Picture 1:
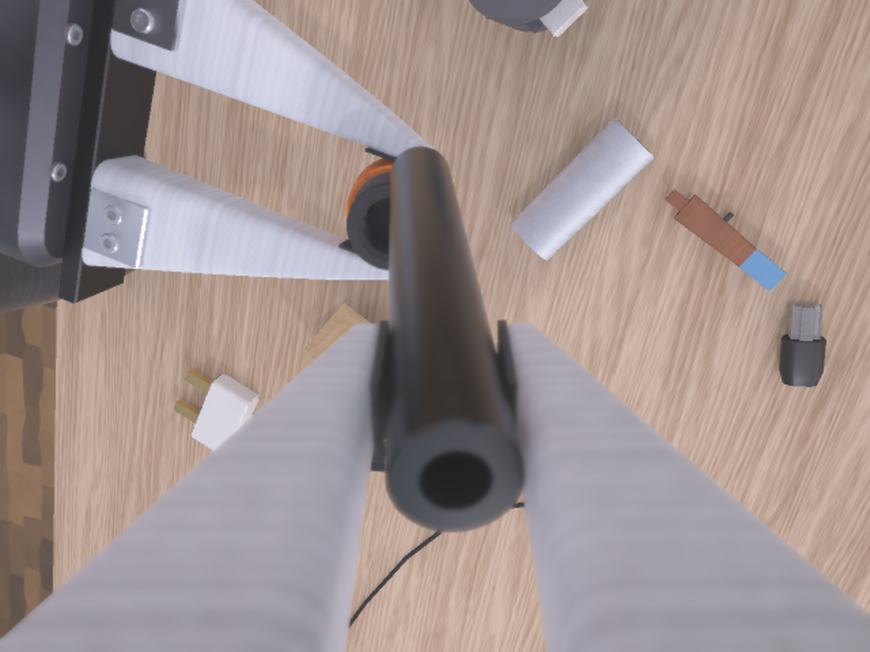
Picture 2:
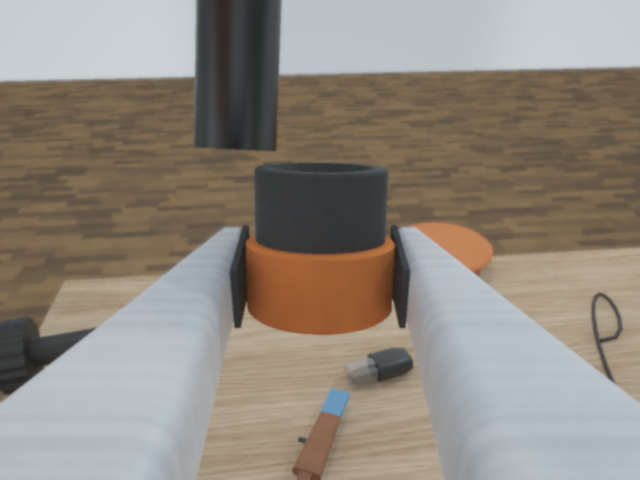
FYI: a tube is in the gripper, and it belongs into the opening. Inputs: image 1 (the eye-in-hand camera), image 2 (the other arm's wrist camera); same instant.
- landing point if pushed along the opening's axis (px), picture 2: [235, 164]
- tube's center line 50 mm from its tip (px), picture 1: [430, 258]
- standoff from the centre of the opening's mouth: 2 mm
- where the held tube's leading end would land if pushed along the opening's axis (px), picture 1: [420, 173]
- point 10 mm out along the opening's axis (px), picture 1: [389, 240]

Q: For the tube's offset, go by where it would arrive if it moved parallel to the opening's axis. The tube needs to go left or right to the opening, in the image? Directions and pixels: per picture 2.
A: Right

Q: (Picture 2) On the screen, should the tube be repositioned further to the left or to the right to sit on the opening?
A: It should be repositioned further to the right.
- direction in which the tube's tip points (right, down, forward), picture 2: [-0.05, 0.99, 0.15]

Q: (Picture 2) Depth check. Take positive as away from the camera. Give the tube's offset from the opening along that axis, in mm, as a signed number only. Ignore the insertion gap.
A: +4

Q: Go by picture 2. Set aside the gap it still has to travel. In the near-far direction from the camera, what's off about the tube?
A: It's too far from the camera.
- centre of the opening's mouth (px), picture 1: [392, 228]

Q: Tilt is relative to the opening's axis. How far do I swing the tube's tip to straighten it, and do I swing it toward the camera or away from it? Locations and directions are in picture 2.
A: 4°, away from the camera

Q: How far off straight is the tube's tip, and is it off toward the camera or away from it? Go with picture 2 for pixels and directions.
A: 4°, toward the camera
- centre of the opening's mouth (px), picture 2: [321, 167]

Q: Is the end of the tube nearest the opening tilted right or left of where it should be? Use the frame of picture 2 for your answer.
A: left
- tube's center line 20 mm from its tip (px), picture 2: [238, 22]
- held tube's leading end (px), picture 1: [420, 176]
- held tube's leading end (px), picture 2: [235, 149]
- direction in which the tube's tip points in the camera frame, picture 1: [-0.05, -0.45, 0.89]

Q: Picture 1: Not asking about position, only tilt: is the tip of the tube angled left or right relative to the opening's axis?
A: left

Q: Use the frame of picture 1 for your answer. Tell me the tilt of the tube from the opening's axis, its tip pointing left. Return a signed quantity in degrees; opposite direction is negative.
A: 3

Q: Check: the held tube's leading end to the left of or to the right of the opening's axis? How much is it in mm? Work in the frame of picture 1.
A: right, 7 mm

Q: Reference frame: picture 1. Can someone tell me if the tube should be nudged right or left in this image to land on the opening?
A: It should be nudged left.
